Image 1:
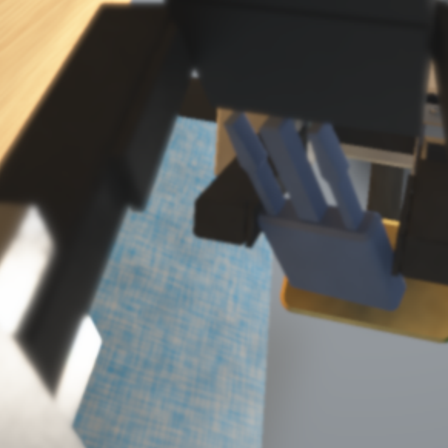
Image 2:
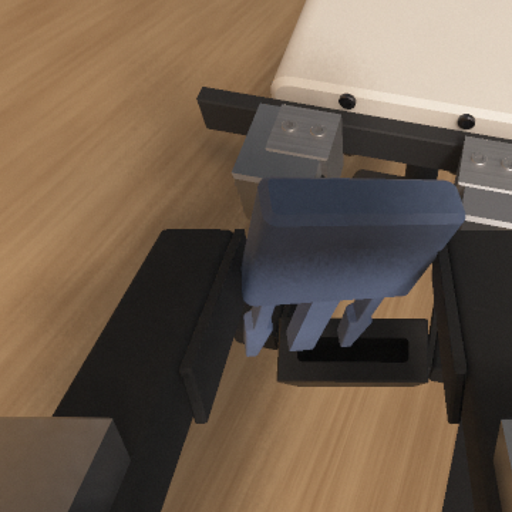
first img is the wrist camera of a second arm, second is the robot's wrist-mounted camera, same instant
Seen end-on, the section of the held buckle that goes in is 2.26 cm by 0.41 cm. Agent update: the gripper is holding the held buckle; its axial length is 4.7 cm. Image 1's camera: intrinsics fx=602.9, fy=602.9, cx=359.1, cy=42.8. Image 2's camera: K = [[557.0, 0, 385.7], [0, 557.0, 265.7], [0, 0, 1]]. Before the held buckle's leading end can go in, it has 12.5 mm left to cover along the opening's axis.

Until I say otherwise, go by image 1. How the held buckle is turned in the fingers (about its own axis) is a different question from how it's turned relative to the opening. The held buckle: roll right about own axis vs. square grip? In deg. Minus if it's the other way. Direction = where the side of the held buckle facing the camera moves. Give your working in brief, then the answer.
Across its tip, its midline runs from [267, 128] to [279, 113]
Square in the fingers, that would run from [270, 128] to [277, 113]
So it's rolled about 13° left
Final answer: -13

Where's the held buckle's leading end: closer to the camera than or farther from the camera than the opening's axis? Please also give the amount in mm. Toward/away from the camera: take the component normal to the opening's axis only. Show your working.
Tip at [273, 121], opening at [323, 86]
Gap along the axis ≈ 12.5 mm
Pushed straight in, it lands at [260, 80]
Its miss has a component of 21.1 px farther from the camera
Scale that way ≈ 5.14 px/mm
Offset = 21.1 / 5.14 = 4.1 mm
Final answer: 4.1 mm farther

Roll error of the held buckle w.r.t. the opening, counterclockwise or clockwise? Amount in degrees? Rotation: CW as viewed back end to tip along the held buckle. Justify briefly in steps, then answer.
Across its tip, its midline runs from [267, 128] to [279, 113]
Matched to the opening, that would run from [269, 129] to [277, 113]
So it's rolled about 10° counterclockwise
Final answer: 10 degrees counterclockwise

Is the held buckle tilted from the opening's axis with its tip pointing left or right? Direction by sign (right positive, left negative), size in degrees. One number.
-7

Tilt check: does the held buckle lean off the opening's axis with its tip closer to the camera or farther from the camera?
Farther

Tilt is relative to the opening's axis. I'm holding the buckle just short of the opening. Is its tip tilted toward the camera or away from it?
Away from the camera.
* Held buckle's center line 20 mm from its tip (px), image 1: [308, 199]
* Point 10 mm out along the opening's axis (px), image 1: [329, 119]
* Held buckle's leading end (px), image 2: [299, 341]
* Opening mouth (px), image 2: [353, 349]
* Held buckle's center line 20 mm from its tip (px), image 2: [321, 294]
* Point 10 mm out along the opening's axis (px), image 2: [352, 345]
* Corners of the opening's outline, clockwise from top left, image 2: [298, 336], [408, 337], [409, 362], [297, 361]
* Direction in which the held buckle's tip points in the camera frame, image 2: [-0.31, 0.49, 0.81]
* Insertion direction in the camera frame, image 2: [-0.04, 0.23, 0.97]
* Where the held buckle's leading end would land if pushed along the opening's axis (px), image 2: [305, 347]
